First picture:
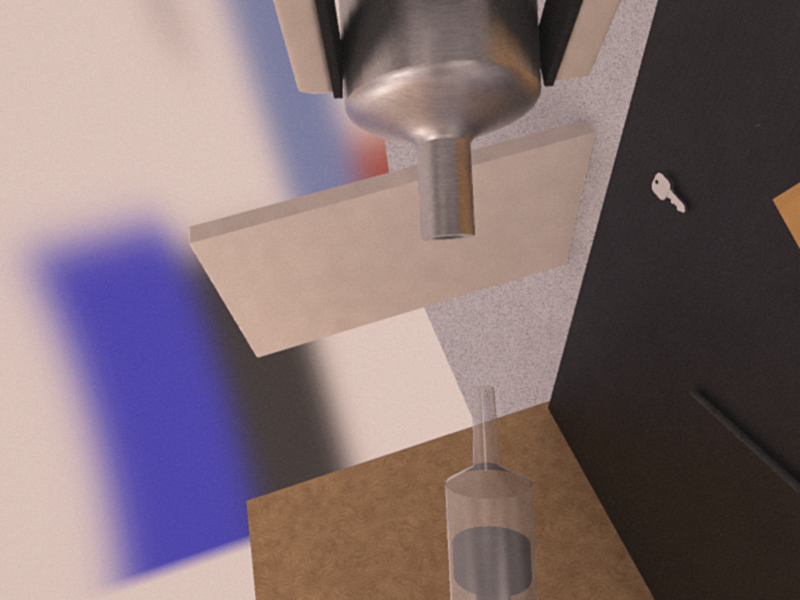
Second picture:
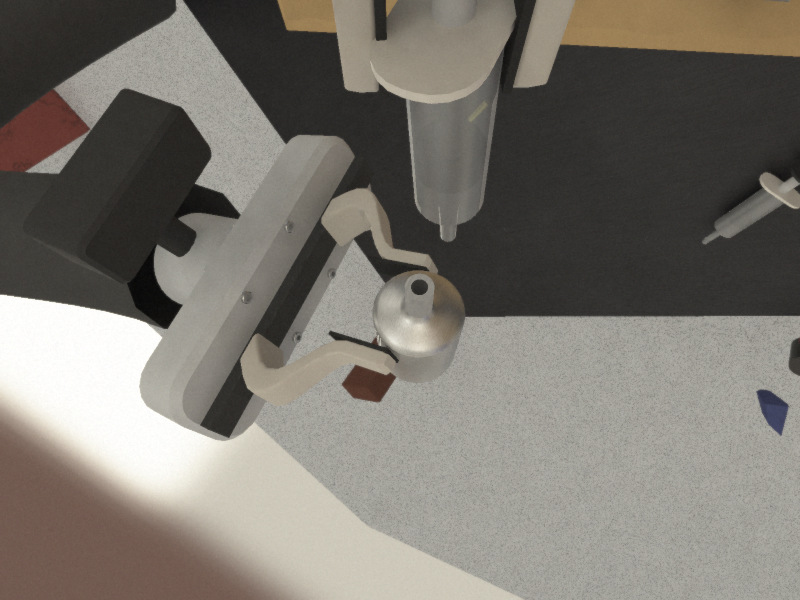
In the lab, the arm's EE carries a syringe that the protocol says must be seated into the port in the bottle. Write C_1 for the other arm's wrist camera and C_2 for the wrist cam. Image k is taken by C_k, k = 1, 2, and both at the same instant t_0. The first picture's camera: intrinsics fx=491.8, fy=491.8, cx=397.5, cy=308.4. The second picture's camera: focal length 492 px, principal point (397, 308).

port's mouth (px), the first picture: (448, 237)
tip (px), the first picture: (482, 387)
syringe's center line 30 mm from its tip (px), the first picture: (491, 551)
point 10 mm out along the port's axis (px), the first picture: (451, 295)
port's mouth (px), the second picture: (419, 287)
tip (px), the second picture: (448, 235)
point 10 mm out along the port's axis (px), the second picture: (420, 273)
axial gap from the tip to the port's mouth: 27.2 mm
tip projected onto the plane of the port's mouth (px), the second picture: (442, 278)
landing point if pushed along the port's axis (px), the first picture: (475, 239)
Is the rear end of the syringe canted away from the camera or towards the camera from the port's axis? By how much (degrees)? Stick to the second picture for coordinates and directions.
away, 1 deg
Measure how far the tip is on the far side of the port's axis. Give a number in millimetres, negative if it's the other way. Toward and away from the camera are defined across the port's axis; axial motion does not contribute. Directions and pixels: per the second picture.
3.6
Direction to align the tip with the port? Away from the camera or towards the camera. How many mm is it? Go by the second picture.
towards, 3.6 mm
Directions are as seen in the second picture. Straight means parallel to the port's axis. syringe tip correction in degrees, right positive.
-3
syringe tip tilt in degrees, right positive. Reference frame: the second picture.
3
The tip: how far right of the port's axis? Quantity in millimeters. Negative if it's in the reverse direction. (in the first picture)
4.8
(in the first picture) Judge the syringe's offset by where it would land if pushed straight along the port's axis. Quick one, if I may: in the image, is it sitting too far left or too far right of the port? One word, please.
right
